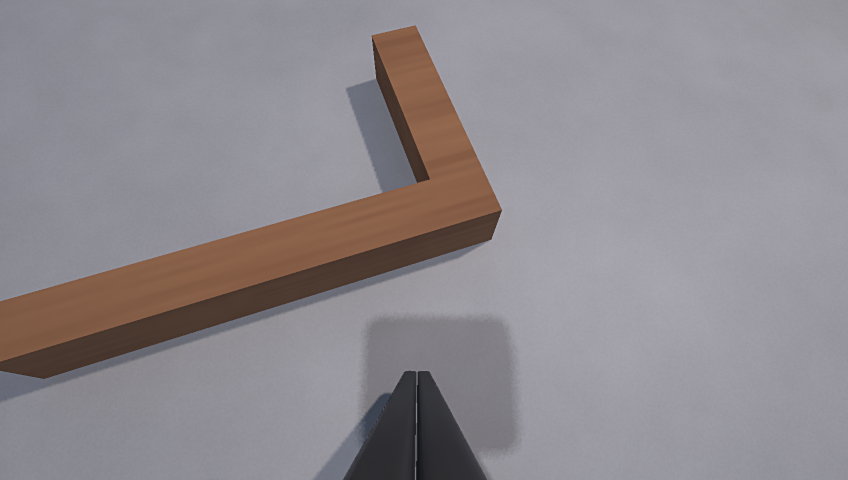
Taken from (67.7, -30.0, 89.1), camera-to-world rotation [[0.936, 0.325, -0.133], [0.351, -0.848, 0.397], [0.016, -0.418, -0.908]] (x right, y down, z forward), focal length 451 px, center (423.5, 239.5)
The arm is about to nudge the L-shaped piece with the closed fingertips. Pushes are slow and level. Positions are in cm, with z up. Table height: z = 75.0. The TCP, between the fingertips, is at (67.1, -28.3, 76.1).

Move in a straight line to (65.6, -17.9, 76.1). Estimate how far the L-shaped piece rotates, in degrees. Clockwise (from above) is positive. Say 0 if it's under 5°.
-24

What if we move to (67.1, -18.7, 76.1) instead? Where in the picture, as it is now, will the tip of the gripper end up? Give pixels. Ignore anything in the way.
(511, 120)
